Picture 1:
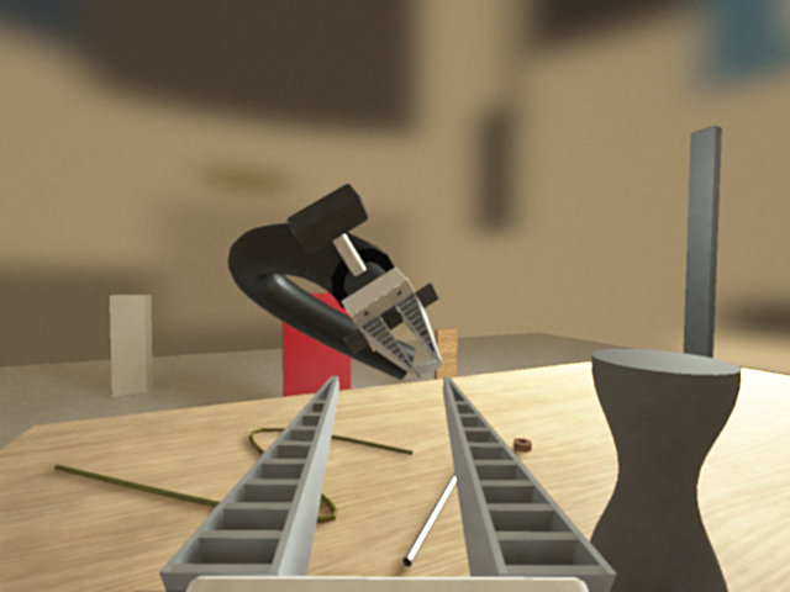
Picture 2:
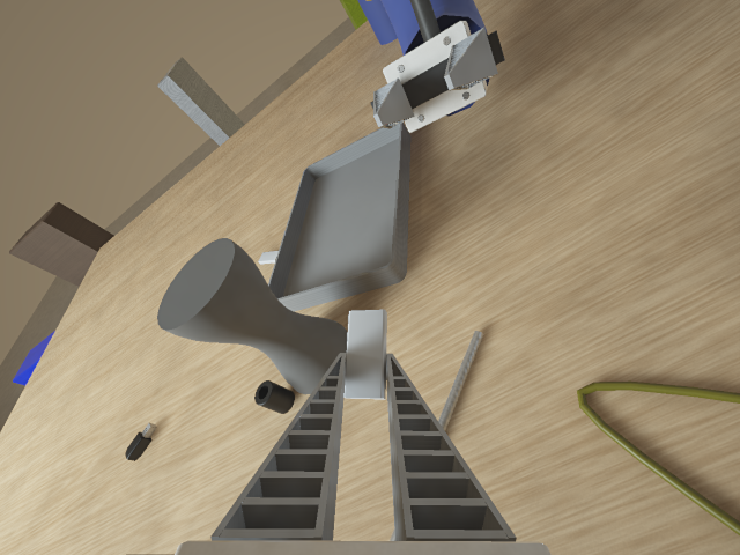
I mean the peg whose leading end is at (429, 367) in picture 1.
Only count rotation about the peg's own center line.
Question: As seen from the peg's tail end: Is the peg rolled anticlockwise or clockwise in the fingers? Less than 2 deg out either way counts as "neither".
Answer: Anticlockwise
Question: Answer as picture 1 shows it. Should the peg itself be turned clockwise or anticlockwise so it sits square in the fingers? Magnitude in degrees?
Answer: Anticlockwise, 15 deg
